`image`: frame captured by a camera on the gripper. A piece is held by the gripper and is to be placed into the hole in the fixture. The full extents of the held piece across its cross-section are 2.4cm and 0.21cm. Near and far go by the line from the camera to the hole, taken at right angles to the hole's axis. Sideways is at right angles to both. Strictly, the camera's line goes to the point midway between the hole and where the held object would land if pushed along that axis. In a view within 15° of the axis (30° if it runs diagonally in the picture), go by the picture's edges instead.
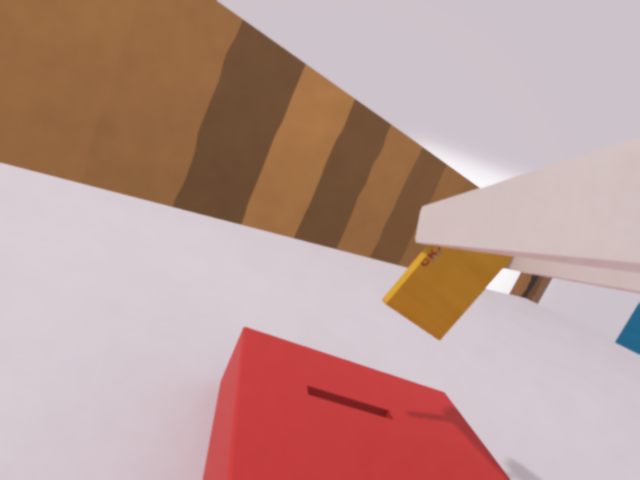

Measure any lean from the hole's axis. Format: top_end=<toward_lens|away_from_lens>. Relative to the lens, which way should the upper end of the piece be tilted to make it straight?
top_end=toward_lens
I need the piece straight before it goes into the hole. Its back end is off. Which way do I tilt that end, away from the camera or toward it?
Toward the camera.
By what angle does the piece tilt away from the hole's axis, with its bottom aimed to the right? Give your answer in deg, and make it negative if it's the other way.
-13
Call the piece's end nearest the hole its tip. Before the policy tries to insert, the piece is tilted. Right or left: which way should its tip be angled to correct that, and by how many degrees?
Right, 13 degrees
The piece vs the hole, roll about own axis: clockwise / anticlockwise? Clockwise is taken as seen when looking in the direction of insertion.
anticlockwise
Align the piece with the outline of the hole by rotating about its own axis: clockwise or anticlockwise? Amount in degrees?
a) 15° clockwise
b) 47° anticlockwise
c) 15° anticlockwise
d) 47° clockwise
a
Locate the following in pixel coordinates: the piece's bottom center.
(411, 321)
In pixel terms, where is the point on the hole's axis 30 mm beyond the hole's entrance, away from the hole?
(397, 307)
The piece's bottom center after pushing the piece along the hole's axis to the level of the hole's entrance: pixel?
(366, 411)
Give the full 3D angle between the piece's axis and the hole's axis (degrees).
15
